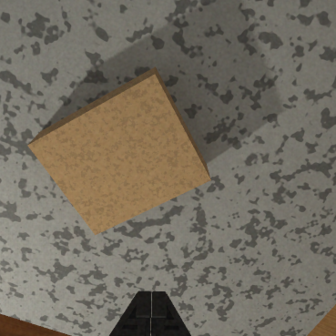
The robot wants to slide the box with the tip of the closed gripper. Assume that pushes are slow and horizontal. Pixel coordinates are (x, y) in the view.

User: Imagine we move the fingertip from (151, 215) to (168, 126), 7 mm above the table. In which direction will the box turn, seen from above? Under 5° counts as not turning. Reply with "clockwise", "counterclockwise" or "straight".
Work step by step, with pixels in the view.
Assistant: In the view, it goes mostly up.
The center of mass is at (123, 155). Projected to the push's height, it's at (124, 151).
The push's line passes right of the center of mass.
Pushing up, right of the center of mass, turns it counterclockwise.
Answer: counterclockwise
